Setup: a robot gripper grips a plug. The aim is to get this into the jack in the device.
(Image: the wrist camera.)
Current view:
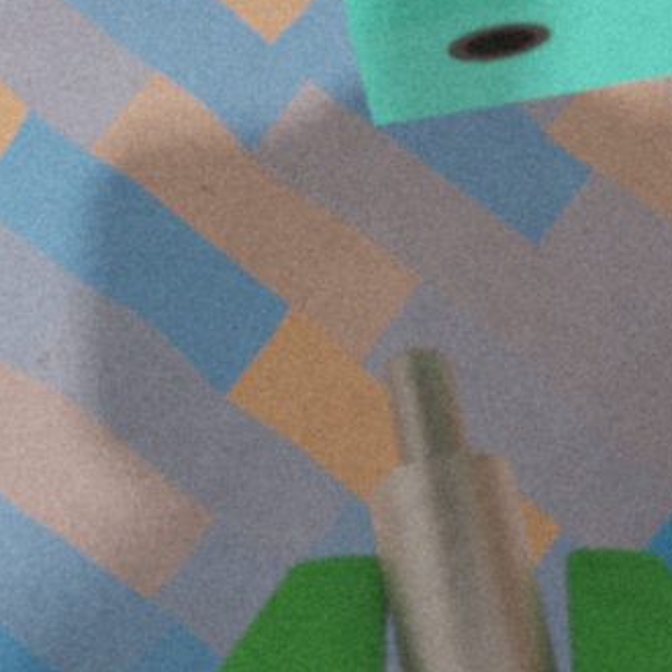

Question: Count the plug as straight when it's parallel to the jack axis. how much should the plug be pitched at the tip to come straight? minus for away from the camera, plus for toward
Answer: +17°
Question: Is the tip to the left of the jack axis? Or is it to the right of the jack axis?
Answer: Left
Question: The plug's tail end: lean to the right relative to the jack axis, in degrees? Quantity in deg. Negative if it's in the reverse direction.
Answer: 3
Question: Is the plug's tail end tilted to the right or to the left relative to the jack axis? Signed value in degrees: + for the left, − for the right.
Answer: -3
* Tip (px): (414, 357)
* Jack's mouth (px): (499, 42)
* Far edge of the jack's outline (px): (500, 54)
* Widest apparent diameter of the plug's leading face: 48 px
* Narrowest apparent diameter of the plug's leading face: 21 px
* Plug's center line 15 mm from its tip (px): (451, 532)
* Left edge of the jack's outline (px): (463, 48)
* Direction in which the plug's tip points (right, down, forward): [-0.19, -0.87, 0.45]
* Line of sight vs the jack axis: 71 degrees
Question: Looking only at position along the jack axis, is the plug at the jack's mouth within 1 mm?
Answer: No
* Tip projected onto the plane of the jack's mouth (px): (366, 64)
